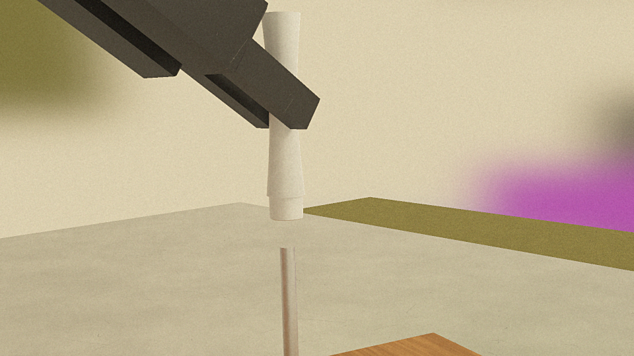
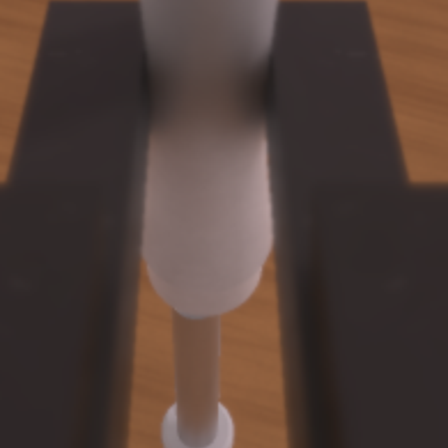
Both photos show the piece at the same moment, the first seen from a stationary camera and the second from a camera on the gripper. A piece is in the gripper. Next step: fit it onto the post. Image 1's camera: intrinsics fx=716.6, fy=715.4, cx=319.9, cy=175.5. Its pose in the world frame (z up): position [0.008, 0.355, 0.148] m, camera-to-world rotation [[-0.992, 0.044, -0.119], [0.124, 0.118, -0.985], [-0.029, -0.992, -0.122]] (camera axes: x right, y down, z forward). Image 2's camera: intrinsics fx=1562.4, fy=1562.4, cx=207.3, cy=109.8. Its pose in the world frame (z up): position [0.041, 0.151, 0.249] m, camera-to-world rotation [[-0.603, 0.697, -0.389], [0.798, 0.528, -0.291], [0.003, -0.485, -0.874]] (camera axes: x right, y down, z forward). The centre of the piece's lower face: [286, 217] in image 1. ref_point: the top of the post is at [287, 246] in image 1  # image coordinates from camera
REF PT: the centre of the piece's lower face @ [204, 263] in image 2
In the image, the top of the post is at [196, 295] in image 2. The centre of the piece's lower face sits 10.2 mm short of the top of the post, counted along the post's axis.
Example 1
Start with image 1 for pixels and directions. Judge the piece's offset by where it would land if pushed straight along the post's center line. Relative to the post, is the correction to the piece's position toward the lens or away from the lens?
Away from the lens
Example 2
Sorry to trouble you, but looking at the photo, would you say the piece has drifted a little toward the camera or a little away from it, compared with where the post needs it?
toward
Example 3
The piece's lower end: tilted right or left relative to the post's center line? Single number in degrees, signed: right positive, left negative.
0
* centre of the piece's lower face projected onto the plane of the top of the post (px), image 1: [287, 247]
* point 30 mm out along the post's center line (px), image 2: [194, 168]
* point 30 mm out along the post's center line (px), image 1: [284, 160]
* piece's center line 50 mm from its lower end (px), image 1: [282, 71]
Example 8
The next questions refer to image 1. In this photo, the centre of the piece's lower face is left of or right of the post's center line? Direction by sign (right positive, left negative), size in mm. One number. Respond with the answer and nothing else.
0
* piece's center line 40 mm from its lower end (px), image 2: [207, 58]
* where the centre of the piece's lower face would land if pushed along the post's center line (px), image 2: [204, 301]
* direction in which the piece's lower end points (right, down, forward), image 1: [0.02, 0.99, 0.12]
